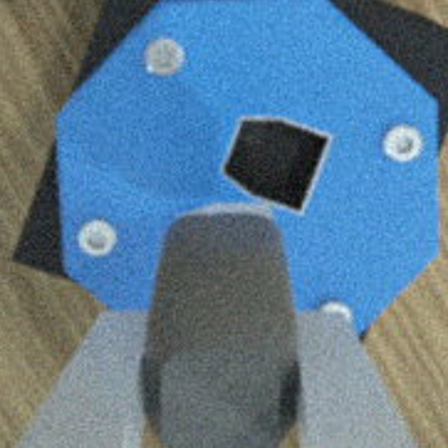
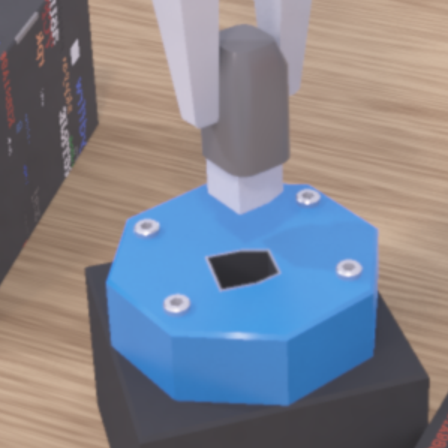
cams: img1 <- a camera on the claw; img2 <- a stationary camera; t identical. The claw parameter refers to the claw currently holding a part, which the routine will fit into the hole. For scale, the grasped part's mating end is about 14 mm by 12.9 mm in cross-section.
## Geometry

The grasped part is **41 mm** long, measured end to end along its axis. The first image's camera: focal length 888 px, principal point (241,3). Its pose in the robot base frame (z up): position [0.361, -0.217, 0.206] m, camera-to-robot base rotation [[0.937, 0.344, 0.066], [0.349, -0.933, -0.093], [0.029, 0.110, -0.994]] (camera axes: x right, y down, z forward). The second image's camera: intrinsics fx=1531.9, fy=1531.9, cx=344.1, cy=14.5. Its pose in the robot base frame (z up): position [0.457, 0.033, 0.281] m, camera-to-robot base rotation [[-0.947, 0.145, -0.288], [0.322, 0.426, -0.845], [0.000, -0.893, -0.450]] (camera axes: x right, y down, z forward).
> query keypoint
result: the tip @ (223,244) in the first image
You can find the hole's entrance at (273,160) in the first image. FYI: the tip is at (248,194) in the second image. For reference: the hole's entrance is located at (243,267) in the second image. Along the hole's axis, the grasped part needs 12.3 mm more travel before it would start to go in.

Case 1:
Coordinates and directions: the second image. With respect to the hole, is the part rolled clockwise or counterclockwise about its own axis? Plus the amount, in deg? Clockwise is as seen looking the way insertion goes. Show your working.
Across its tip, its midline runs from (223,204) to (271,184)
Matched to the hole, that would run from (219,199) to (276,189)
So it's rolled about 20° counterclockwise
Answer: 20 deg counterclockwise
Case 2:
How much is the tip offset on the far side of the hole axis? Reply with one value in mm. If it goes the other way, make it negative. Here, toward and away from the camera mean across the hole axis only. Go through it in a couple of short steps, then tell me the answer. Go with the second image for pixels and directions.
The second image: tip at (248,194), hole at (243,267)
The first image: tip at (223,244), hole at (273,160)
Let g be the gap along the axis, d the offset away from the second image's camera, and s the offset to the right in the second image
s ≈ 1.6 mm
In the second image it looks 17.2 mm out along the axis: 0.81 g + 0.59 d = 17.2
In the first image it looks -10.2 mm across the axis (right is positive): -0.74 d - 0.67 s = -10.2
Solving: g = 12.2 mm, d = 12.3 mm
Answer: 12.3
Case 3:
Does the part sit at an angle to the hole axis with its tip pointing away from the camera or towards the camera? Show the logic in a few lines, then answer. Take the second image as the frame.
Tip at (248,194)
30 mm back along its center line: (243,81)
If it were straight, that would be at (244,84)
The difference has a component of 2.6 px away from the camera
At about 2.13 px/mm, that's 2.6 / 2.13 = 1.2 mm
Its tail end leans asin(1.2 / 30) = 2° that way, so its tip points towards the camera
Answer: Towards
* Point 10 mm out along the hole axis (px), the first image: (278,179)
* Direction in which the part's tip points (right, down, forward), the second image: [0.01, 0.91, 0.41]
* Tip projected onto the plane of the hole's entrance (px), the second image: (249,237)
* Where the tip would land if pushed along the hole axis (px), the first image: (223,215)
